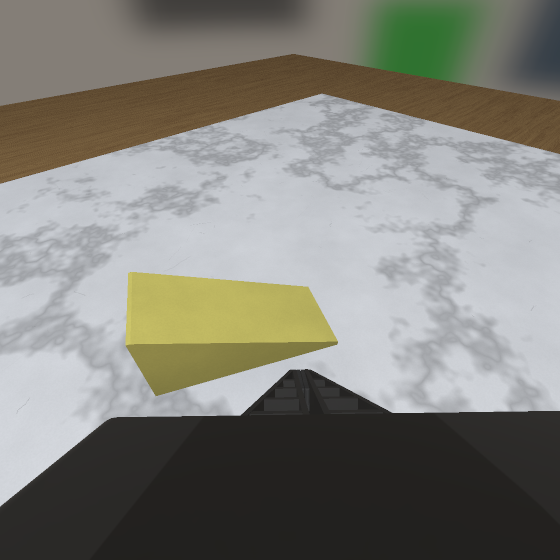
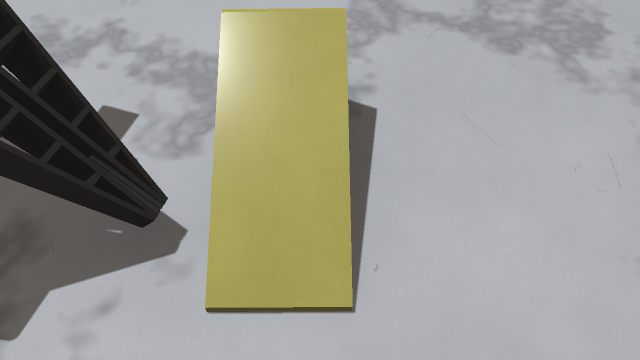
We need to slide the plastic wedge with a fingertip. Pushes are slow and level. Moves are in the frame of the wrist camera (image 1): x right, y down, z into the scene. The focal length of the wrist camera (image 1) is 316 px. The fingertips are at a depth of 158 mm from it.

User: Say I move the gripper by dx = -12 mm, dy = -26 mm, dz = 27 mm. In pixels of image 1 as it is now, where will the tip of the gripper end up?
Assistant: (276, 319)

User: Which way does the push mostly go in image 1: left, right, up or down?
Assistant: up

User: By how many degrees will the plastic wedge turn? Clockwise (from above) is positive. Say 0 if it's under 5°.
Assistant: -22
